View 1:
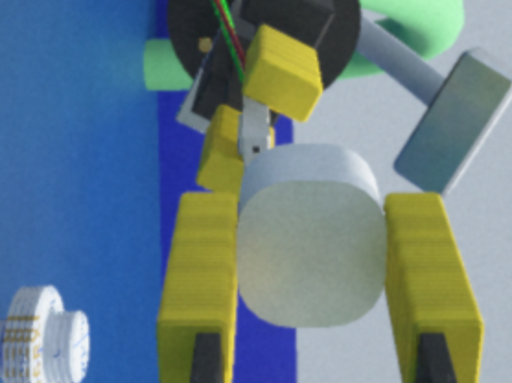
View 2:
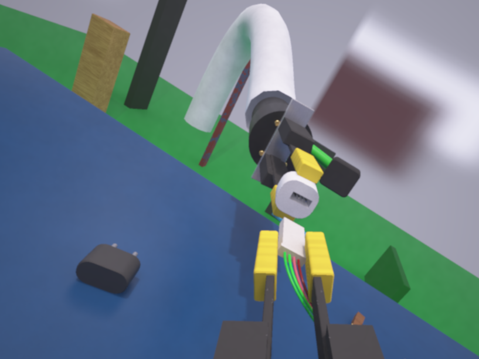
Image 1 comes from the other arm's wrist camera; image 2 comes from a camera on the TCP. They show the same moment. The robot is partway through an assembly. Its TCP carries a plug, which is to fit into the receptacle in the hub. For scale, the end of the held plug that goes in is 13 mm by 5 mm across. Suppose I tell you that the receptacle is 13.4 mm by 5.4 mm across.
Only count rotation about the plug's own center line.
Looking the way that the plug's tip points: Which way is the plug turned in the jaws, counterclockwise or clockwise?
Clockwise
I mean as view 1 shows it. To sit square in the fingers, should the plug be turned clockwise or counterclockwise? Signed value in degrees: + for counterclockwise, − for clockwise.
-30
